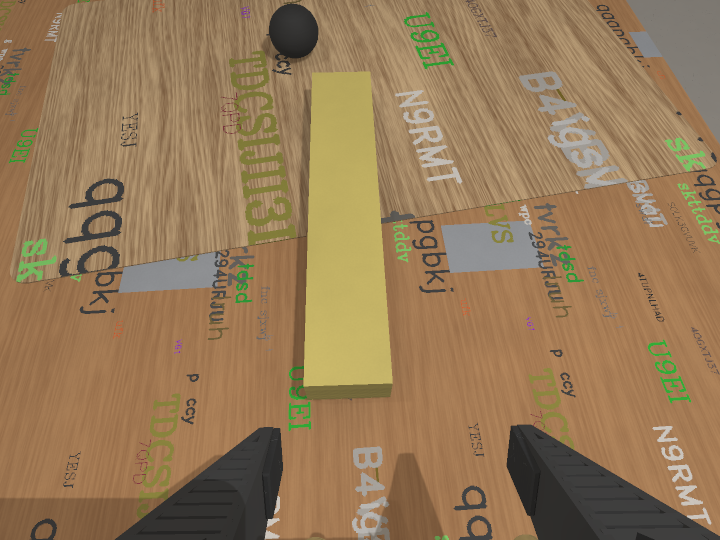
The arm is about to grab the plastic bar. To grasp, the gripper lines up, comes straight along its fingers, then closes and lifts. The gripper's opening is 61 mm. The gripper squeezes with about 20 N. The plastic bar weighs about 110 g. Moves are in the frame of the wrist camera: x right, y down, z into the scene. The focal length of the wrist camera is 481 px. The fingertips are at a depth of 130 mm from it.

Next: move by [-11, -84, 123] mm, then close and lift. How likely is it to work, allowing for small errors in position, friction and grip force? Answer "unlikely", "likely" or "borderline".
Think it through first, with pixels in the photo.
Open fingertips: [299, 200] and [415, 199]
Their height above the table: 9 mm
Way in: clear.
The fingers overlap it by 22 mm from their tips.
Width at the pads: 35 mm
Once gripped, the pads press on it head-on.
Weight: about 110 g
Center of mass: [344, 206]
The pads can hold that.
Answer: likely

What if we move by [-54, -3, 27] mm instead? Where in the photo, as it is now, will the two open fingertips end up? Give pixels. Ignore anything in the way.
[129, 408] and [316, 406]

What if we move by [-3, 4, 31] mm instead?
[288, 424] and [470, 422]

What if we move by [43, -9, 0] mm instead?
[442, 413] and [667, 411]

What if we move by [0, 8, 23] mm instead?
[294, 446] and [485, 444]
